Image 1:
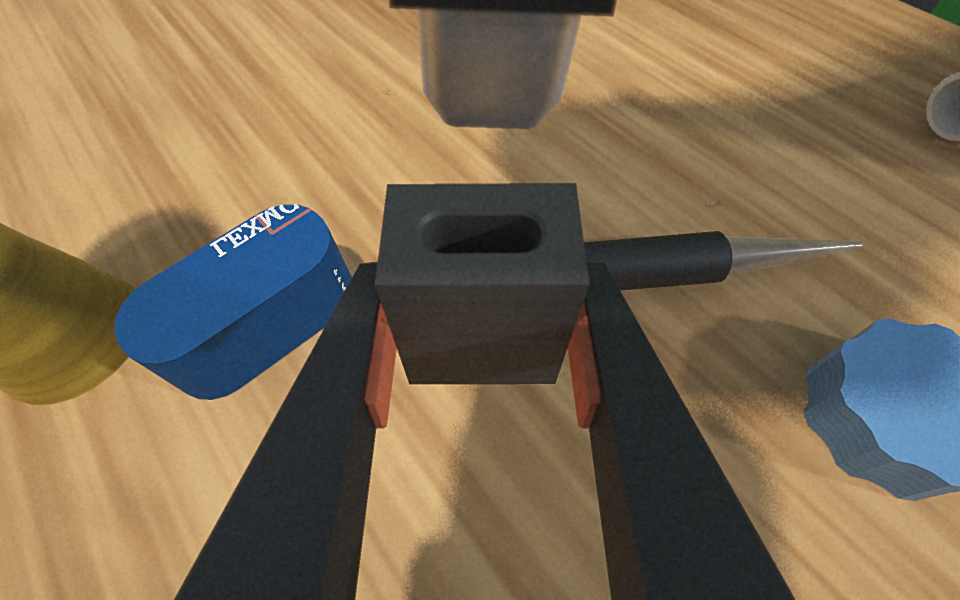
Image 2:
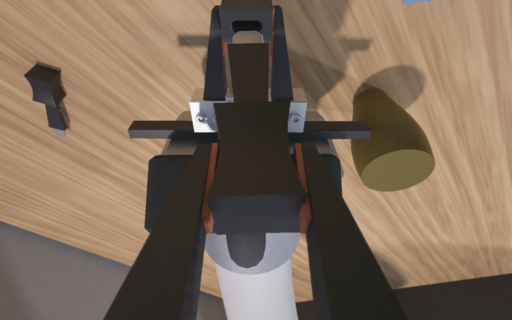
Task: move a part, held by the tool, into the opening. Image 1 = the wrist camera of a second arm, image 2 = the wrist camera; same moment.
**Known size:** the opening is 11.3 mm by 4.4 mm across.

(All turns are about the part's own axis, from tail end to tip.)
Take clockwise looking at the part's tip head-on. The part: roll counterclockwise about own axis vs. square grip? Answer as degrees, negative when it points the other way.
0
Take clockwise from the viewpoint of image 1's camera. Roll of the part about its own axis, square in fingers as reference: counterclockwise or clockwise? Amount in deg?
0°
